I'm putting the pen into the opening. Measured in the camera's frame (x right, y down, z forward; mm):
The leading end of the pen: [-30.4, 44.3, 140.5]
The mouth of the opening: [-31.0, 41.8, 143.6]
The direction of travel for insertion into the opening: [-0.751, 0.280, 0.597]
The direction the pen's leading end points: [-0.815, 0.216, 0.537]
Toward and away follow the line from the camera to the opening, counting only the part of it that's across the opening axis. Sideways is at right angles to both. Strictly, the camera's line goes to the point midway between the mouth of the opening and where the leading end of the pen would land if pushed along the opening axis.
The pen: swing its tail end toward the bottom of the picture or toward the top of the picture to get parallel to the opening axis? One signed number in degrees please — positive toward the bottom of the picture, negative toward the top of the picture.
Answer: -3
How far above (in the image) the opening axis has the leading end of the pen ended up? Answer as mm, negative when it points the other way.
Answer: -3.2
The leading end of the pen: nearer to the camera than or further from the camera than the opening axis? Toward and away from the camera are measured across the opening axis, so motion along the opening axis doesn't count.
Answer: nearer
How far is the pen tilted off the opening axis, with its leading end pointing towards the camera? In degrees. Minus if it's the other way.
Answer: 5
